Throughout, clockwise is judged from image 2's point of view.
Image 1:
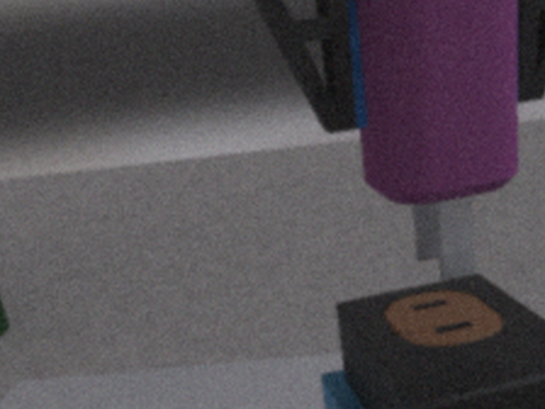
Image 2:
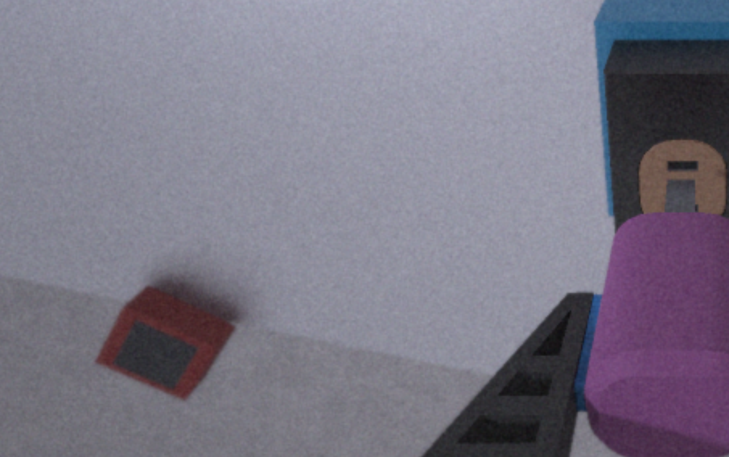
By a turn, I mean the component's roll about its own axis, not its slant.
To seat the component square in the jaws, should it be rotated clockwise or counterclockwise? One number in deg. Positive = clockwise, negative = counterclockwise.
0

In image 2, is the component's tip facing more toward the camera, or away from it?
away
